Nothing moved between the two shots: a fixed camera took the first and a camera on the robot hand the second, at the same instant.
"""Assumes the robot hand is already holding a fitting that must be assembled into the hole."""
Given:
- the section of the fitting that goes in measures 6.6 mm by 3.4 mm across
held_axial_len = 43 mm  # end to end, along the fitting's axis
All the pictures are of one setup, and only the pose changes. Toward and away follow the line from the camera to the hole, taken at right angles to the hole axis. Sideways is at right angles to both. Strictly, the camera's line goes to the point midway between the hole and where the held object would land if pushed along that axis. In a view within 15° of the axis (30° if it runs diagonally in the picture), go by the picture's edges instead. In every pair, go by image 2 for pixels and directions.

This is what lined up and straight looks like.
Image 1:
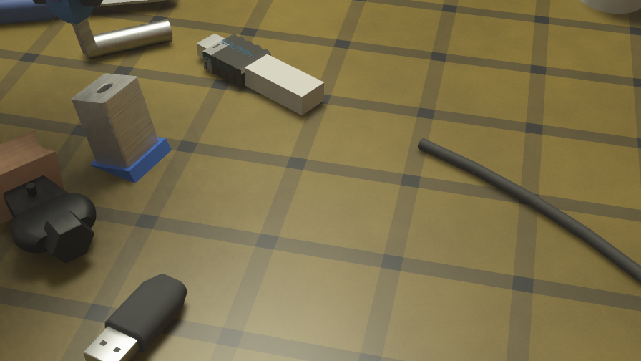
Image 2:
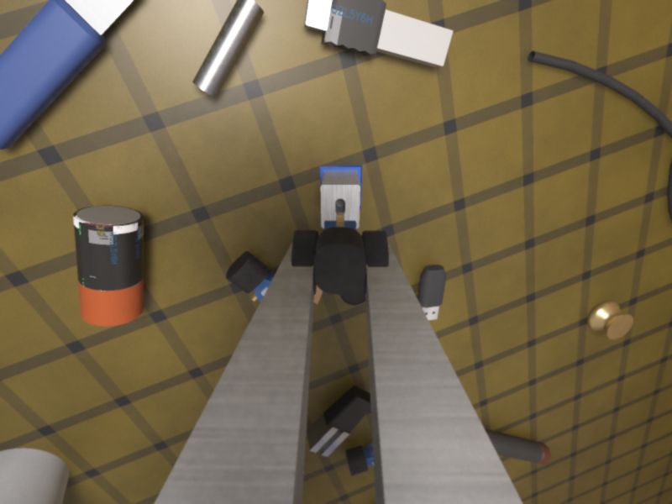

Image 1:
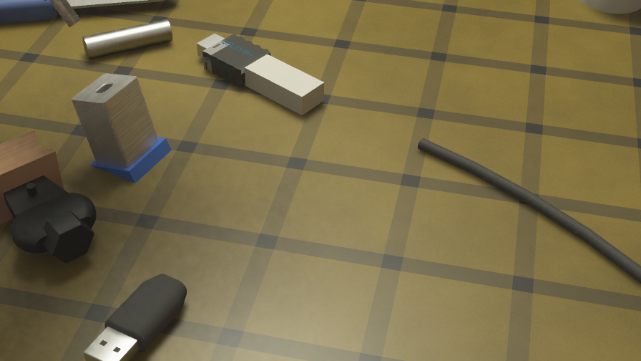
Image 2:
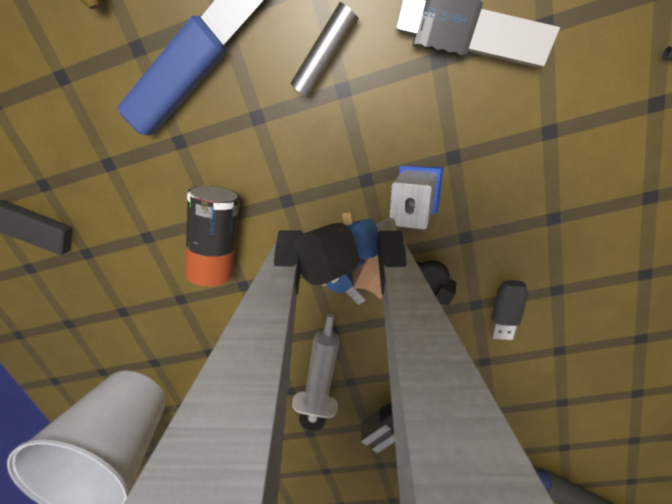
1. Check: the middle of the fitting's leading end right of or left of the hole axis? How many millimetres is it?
Left, 2 mm

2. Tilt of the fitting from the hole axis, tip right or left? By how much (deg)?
Right, 23.1 degrees

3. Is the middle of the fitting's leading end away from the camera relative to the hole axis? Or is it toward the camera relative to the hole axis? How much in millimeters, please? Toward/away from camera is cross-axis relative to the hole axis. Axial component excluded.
Away, 1 mm

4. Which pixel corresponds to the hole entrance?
(409, 206)

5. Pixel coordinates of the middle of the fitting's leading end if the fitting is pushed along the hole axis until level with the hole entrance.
(403, 205)

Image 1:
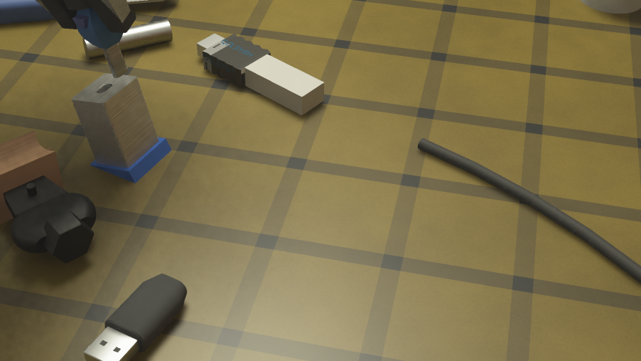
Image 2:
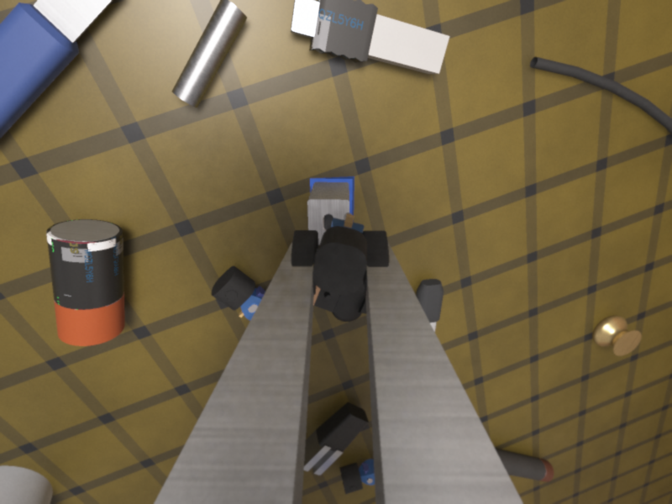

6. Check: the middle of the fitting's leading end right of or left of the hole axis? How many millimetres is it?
Right, 8 mm

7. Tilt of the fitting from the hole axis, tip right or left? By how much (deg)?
Right, 3.3 degrees

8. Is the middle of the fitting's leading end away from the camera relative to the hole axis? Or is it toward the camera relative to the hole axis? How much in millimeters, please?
Toward, 4 mm

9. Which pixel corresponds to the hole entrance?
(328, 222)

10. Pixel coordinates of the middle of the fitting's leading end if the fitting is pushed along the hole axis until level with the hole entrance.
(347, 215)
